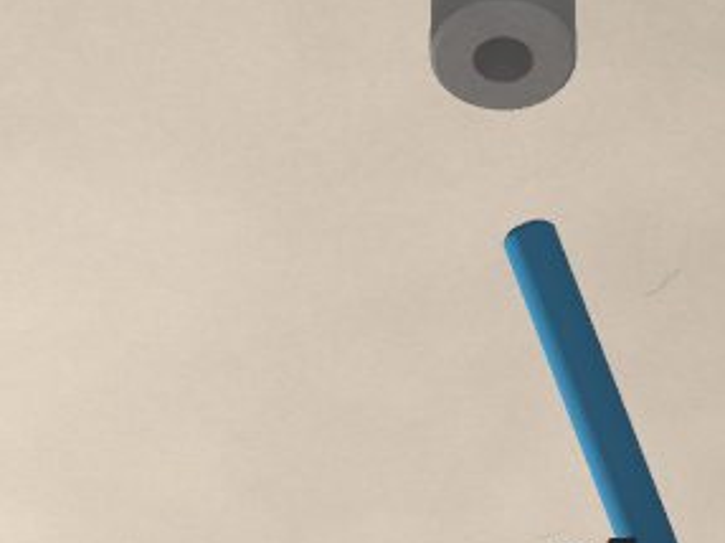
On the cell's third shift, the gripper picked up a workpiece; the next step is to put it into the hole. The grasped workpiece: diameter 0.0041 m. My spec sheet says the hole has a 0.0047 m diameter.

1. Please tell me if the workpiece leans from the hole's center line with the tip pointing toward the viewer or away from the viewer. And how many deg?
toward, 26.0°
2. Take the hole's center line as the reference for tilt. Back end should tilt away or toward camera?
toward
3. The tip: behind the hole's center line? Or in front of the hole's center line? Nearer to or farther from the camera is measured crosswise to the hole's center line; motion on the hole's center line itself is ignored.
behind
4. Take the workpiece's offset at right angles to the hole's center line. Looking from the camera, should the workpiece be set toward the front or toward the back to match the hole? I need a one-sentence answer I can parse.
It should be set toward the front.
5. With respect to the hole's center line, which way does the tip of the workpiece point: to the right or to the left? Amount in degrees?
left, 20.4°
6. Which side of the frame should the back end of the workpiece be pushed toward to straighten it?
Left
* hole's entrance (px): [503, 60]
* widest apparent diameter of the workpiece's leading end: 41 px
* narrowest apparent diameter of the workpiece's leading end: 11 px
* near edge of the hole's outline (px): [503, 36]
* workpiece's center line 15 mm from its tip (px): [598, 415]
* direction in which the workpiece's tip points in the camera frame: [-0.35, -0.93, 0.13]
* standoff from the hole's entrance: 15 mm
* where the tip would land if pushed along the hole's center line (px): [525, 86]
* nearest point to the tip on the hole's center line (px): [503, 201]
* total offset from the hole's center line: 3 mm
